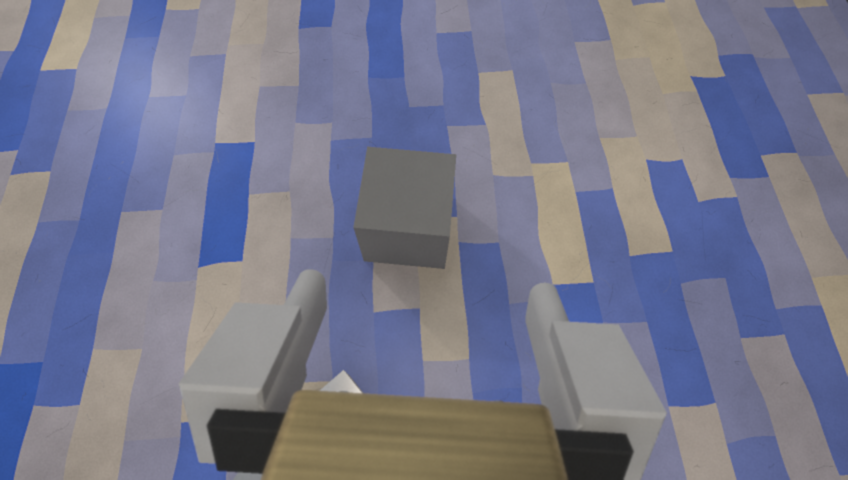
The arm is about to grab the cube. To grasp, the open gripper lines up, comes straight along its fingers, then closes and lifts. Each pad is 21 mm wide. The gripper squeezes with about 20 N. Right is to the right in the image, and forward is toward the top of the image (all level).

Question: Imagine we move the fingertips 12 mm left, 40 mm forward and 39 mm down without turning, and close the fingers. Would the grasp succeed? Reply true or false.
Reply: false
